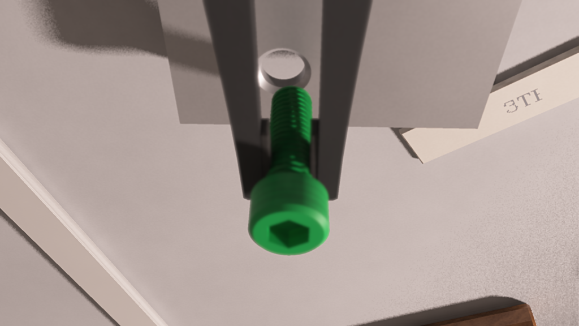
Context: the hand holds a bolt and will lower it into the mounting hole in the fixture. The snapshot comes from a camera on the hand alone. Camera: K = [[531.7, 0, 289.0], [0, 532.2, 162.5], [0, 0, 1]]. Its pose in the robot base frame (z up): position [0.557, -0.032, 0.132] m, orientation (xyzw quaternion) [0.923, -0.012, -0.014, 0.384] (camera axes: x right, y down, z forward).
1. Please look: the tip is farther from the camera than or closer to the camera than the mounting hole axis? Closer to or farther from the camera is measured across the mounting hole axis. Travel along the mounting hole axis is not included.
Farther

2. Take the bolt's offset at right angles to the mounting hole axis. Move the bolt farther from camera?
No

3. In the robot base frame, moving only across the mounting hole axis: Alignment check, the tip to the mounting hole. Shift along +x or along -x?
-x

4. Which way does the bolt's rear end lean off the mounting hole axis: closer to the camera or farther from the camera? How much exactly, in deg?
0 degrees

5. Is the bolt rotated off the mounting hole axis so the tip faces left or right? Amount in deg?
0 degrees

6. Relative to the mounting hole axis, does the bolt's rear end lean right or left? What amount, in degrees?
0 degrees

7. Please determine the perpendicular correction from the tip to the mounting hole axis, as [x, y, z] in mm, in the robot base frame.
[-2.3, 2.2, 0.0]

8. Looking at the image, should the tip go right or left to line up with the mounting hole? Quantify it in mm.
2 mm left

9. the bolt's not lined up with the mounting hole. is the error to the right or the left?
to the right

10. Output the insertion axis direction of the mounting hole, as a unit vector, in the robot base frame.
[0.00, 0.00, -1.00]
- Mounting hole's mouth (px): [282, 72]
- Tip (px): [291, 101]
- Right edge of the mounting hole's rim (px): [305, 73]
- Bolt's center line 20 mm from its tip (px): [290, 159]
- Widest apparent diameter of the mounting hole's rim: 45 px
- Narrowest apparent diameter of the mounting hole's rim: 37 px
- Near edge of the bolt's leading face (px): [292, 85]
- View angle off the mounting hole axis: 36 degrees
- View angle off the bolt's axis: 39 degrees
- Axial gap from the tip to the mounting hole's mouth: 9 mm
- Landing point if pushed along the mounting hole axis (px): [292, 79]
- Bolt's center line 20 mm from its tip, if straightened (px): [290, 159]
